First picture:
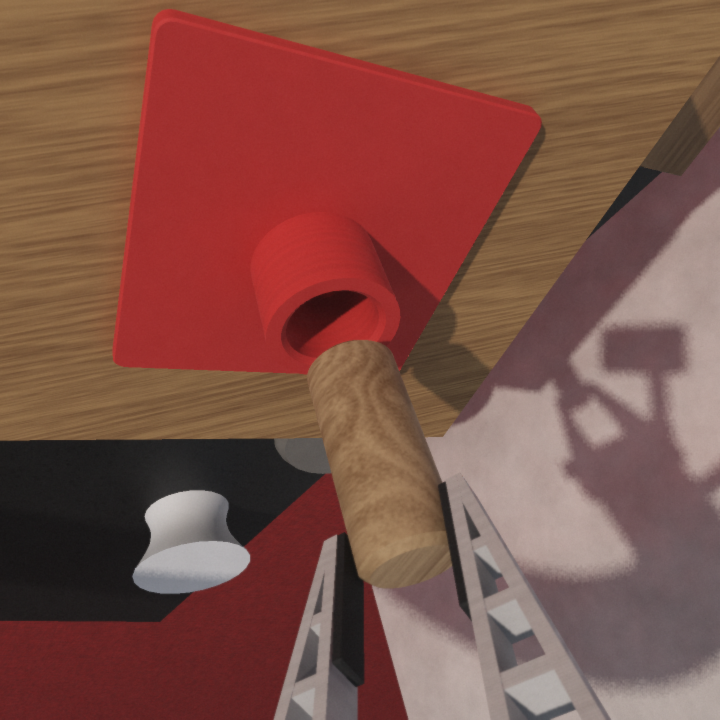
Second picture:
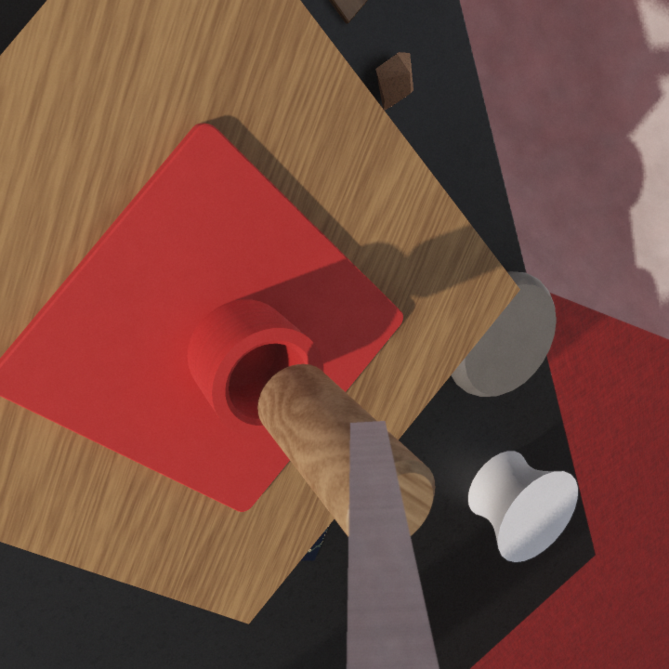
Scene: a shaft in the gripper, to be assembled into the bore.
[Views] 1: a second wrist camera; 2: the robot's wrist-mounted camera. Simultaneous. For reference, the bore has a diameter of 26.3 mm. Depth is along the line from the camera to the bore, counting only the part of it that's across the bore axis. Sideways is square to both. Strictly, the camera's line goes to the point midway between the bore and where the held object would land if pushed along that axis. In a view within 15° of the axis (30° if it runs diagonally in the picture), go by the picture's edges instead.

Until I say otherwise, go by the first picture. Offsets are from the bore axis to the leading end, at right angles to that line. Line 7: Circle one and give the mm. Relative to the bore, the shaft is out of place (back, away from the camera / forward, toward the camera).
Back, away from the camera, 2.4 mm
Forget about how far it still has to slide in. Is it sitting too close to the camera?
No
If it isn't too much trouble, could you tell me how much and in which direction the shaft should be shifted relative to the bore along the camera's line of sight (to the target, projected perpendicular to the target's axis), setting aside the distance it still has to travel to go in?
2.4 mm toward the camera
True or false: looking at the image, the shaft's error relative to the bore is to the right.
True
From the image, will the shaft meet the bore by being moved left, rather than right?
Yes
